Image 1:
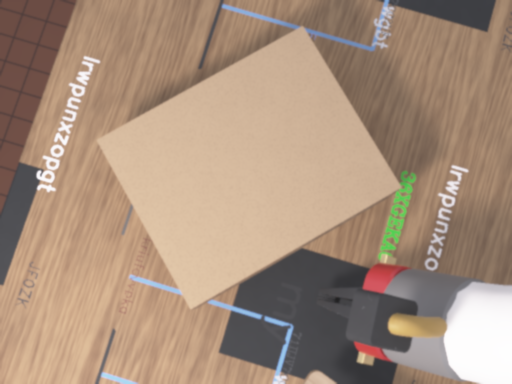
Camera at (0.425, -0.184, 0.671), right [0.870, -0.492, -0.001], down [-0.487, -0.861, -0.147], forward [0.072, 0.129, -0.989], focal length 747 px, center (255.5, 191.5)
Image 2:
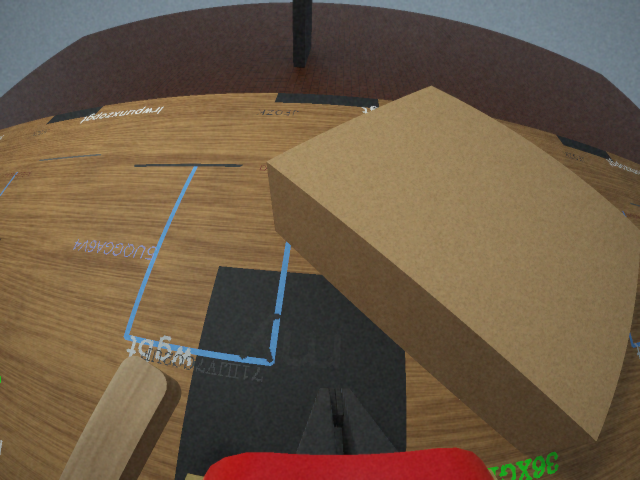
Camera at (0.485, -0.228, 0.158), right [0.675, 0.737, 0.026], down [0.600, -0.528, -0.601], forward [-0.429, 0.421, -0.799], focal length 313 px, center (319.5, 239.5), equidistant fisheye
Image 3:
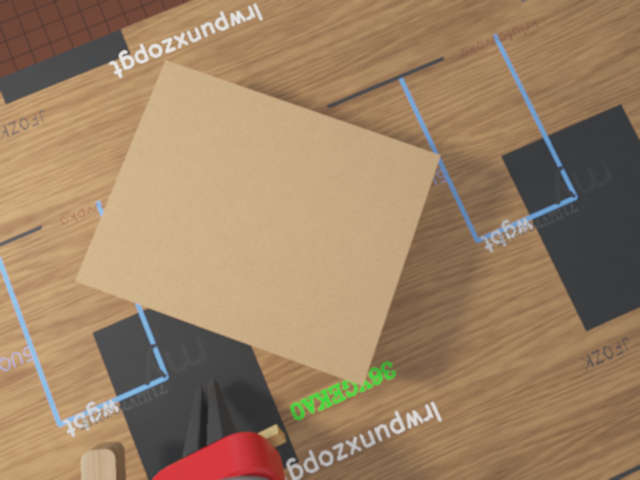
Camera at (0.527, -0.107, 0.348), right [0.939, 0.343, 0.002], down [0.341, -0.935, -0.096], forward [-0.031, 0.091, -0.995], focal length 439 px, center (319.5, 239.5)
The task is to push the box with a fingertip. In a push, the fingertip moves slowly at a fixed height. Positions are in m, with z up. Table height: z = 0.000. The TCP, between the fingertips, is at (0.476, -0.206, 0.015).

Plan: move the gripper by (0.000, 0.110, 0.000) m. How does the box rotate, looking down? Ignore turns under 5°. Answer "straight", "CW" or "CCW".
straight

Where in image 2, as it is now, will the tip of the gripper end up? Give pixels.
(466, 256)

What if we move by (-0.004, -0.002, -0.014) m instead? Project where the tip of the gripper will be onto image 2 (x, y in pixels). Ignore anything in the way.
(324, 394)

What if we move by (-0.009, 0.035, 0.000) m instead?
(373, 331)

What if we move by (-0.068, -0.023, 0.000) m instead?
(208, 319)
